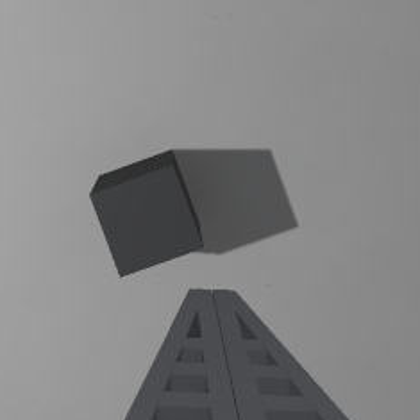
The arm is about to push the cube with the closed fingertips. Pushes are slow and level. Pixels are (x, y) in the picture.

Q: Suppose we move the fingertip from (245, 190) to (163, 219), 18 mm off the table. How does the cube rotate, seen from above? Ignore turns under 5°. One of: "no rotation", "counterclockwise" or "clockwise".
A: clockwise
